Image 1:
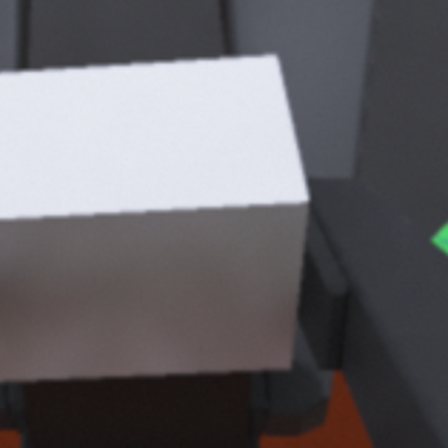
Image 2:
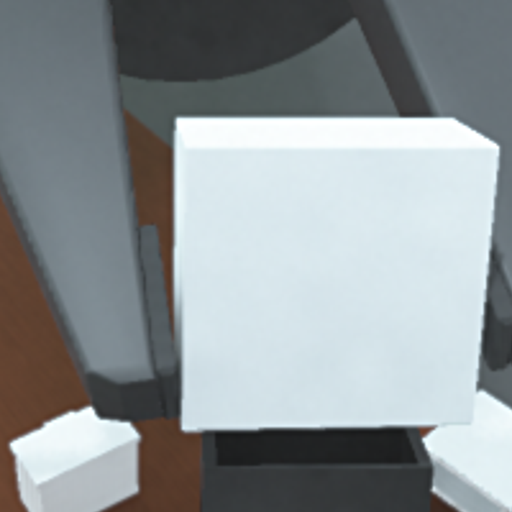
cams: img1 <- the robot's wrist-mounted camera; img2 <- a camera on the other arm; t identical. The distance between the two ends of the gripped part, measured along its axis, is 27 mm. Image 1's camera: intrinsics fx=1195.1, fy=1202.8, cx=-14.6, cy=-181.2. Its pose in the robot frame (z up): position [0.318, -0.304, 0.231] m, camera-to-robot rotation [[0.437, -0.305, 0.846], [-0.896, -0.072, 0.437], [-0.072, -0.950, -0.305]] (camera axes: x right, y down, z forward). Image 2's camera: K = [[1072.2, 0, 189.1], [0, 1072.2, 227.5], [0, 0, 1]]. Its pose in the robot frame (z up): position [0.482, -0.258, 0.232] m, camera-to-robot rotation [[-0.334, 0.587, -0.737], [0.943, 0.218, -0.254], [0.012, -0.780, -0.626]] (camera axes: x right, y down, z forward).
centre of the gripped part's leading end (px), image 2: (315, 398)
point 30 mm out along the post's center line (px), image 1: (121, 106)
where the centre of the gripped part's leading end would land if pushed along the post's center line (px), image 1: (130, 329)
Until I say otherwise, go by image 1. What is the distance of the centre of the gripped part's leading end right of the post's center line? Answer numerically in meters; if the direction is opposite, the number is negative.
-0.0002
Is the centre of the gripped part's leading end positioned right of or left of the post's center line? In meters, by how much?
left, 0.0002 m
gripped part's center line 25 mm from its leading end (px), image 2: (327, 157)
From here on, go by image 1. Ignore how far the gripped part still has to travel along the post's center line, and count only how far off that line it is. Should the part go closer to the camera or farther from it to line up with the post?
Farther
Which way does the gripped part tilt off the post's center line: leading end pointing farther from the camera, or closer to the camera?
farther
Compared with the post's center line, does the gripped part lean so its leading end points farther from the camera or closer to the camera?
farther
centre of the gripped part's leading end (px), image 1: (129, 304)
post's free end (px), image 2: (313, 444)
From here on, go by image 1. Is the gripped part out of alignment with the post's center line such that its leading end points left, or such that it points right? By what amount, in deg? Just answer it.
0 deg
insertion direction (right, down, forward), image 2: [-0.01, 0.93, 0.36]
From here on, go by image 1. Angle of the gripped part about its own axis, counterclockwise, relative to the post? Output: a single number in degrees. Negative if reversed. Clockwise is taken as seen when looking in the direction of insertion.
+3
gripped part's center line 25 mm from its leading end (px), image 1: (118, 152)
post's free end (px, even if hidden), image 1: (131, 311)
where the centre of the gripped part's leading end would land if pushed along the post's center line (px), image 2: (313, 434)
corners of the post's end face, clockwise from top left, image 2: (200, 422), (415, 422), (434, 467), (203, 468)
